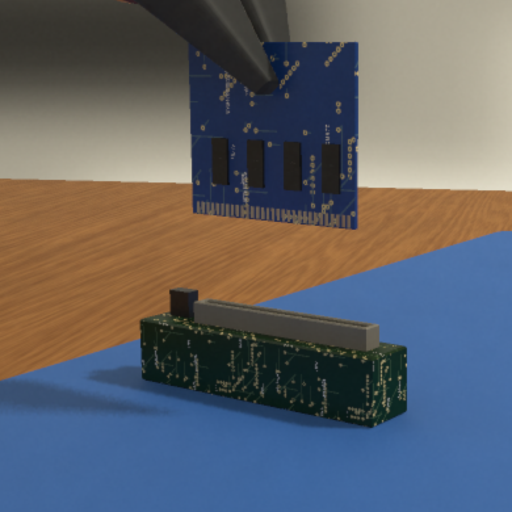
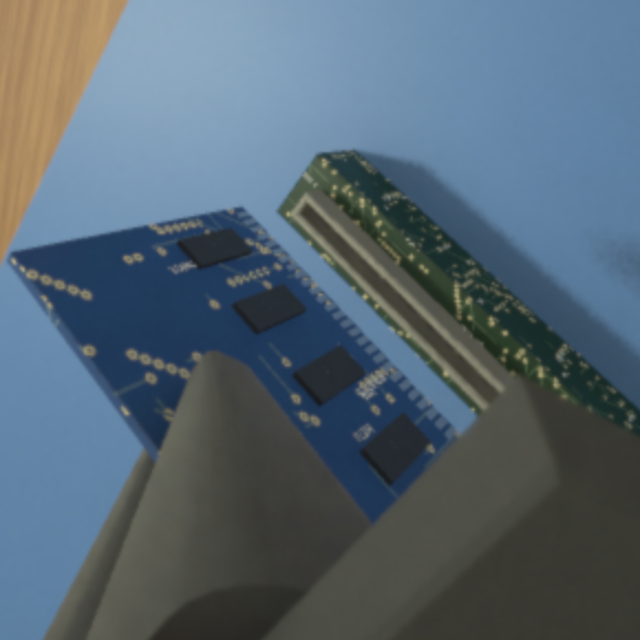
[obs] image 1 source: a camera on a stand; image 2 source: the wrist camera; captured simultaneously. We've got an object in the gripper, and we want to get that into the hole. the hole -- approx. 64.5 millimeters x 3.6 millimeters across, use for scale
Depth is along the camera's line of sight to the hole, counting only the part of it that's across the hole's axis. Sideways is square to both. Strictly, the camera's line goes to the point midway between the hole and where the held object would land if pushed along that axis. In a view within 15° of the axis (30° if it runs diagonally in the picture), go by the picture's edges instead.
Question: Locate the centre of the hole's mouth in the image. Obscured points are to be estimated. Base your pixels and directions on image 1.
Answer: [282, 312]

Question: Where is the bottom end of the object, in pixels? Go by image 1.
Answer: [271, 220]

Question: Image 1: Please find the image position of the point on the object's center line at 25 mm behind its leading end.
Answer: [270, 137]

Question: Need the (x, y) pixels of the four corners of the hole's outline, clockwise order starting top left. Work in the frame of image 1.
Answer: [201, 301], [208, 299], [371, 324], [364, 326]

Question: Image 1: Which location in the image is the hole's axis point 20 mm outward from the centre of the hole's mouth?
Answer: [281, 249]

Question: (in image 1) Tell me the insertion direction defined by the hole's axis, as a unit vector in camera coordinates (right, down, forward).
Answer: [0.00, 0.98, 0.20]

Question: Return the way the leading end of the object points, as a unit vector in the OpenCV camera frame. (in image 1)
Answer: [-0.01, 0.98, 0.20]

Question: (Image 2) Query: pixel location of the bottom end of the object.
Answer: [354, 328]

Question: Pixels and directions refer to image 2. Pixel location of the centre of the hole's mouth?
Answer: [404, 310]

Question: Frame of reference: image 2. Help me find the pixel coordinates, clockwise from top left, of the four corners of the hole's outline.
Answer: [306, 202], [531, 425], [519, 436], [298, 214]

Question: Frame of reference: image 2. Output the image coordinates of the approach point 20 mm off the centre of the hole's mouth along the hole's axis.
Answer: [363, 335]

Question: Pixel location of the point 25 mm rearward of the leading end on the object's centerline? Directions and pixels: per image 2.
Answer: [278, 371]

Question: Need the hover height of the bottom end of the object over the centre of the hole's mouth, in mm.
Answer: 29.4

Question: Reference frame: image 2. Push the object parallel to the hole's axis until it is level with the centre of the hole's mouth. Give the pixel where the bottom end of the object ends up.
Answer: [417, 293]

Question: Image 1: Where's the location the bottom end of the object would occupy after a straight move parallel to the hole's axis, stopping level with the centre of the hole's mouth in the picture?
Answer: [273, 315]

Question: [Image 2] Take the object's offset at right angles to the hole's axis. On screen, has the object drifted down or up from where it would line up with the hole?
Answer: Up

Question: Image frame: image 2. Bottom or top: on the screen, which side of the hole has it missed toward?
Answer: top

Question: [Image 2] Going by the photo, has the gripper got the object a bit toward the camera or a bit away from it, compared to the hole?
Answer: A bit toward the camera, 4.7 mm.

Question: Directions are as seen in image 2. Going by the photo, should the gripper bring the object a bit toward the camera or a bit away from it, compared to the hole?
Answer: A bit away from the camera, 4.7 mm.

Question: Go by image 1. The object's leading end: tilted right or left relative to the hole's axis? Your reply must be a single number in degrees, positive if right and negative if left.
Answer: -0.1

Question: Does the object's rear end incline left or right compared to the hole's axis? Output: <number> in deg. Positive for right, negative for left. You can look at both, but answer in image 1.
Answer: 0.1
